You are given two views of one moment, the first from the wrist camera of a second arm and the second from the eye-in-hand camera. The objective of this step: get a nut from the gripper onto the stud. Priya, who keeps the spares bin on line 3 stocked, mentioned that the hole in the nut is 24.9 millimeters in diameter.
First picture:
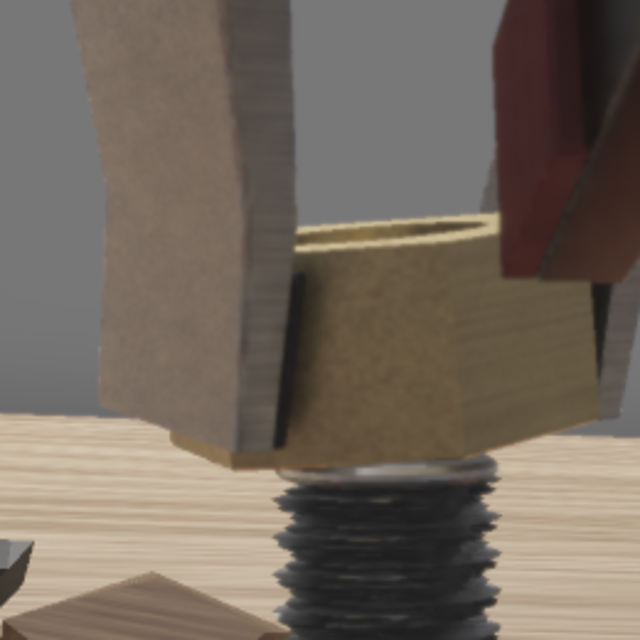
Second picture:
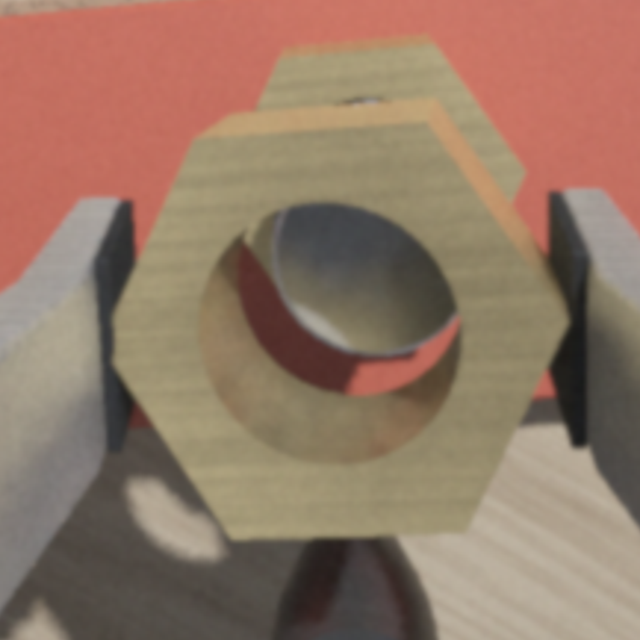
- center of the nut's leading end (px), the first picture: (382, 433)
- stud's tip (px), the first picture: (386, 457)
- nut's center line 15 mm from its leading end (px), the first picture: (370, 286)
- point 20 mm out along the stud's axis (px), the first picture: (385, 263)
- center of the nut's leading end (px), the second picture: (349, 281)
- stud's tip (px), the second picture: (375, 254)
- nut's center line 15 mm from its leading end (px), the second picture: (334, 318)
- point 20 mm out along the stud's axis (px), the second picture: (379, 302)
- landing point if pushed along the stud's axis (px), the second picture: (349, 275)
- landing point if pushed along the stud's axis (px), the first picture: (382, 461)

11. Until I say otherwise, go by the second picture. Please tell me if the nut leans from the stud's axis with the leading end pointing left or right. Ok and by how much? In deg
right, 6 degrees

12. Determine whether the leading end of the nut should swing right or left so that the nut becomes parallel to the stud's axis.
left

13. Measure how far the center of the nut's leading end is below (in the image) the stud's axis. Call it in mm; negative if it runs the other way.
2

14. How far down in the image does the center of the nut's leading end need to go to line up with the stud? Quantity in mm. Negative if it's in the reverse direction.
-2

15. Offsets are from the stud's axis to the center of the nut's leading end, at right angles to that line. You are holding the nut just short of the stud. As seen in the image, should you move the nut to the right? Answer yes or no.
Yes

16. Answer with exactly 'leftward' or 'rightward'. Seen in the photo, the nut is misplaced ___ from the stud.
leftward
